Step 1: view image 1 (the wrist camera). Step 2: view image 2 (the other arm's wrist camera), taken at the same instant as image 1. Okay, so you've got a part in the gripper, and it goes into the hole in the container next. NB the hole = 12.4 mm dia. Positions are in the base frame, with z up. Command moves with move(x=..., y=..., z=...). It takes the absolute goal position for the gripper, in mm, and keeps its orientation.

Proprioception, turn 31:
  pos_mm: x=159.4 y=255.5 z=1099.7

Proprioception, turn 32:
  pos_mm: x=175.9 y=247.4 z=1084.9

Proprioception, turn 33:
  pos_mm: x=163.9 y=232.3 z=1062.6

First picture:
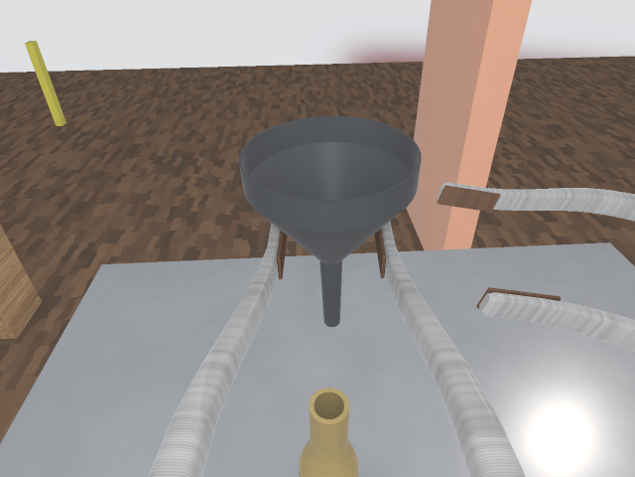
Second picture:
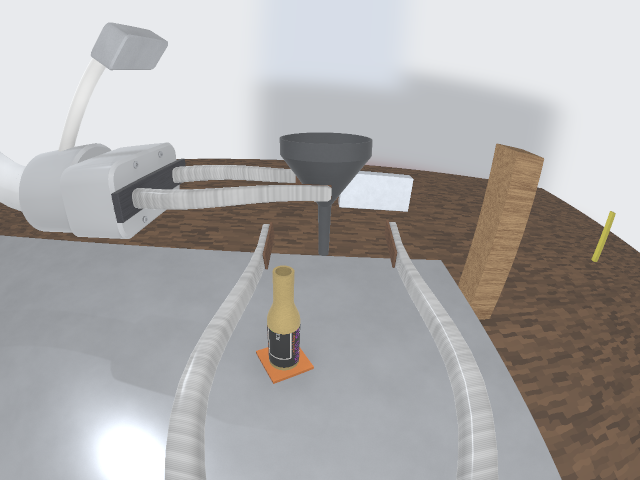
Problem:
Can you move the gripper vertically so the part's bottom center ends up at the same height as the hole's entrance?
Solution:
move(x=163.9, y=232.3, z=1044.0)
